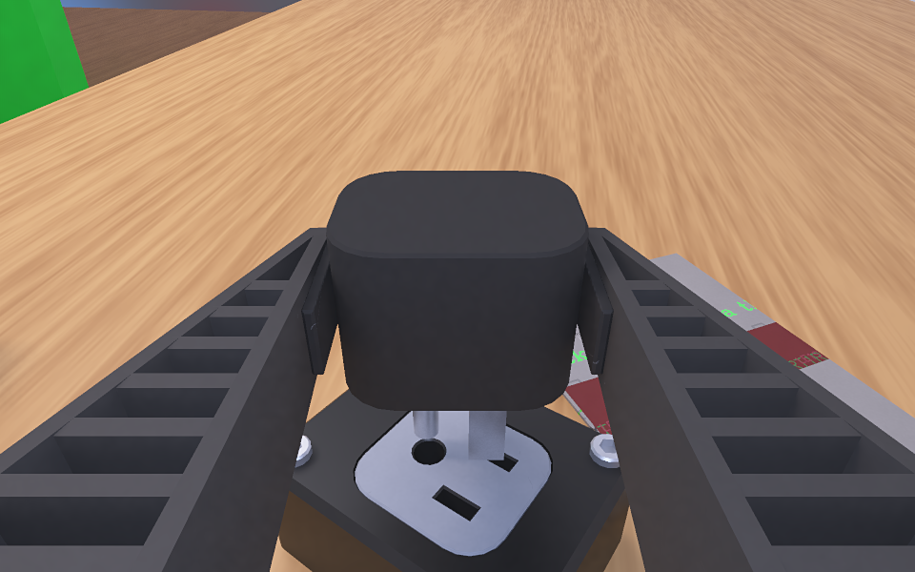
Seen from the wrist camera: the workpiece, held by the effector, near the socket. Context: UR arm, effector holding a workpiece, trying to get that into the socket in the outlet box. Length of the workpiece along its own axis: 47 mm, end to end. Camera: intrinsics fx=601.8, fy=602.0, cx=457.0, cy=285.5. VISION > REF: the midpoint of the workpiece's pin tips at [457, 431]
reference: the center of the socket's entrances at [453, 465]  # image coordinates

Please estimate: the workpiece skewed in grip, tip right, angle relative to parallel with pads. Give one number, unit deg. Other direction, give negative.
0
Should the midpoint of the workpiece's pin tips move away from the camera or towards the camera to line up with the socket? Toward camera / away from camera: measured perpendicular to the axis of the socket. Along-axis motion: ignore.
Towards
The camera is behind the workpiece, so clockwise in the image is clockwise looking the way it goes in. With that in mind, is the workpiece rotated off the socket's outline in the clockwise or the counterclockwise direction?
It's rotated off in the counterclockwise direction.
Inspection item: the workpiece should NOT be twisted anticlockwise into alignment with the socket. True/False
True
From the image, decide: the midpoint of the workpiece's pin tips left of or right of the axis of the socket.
Right
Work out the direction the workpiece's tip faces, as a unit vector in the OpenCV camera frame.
[0.00, 0.84, 0.55]
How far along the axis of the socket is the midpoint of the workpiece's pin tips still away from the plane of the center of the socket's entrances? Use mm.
4.0 mm
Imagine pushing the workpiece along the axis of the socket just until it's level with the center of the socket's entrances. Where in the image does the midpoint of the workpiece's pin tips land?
[457, 446]
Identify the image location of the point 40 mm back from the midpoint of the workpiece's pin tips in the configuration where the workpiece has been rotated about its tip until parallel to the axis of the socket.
[457, 247]
